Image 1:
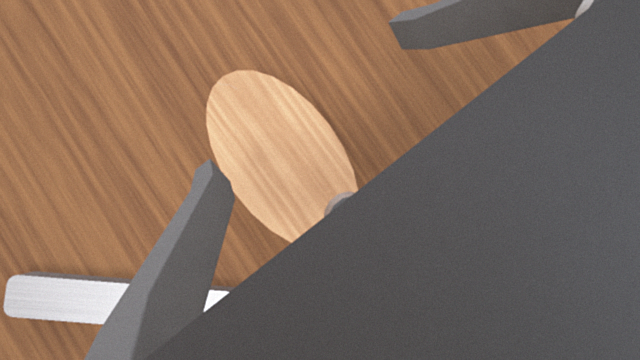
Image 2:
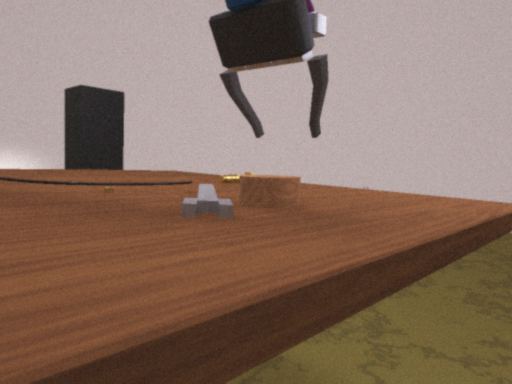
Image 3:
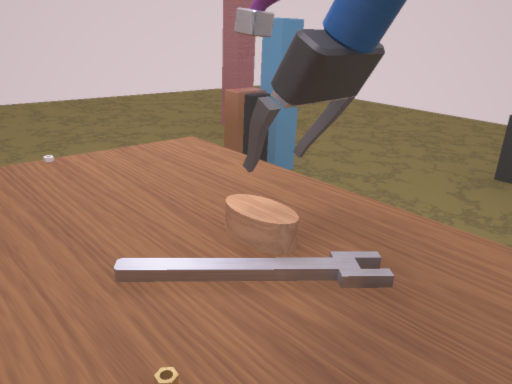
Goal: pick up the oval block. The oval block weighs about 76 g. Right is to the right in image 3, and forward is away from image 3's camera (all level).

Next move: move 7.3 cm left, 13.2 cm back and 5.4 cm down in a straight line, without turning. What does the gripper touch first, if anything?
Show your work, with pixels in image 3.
Path of the gripper's tip: (274, 160) to (184, 272)
Height above the table: 8.1 cm to 2.6 cm
Nothing is in the way.
Answer: Nothing
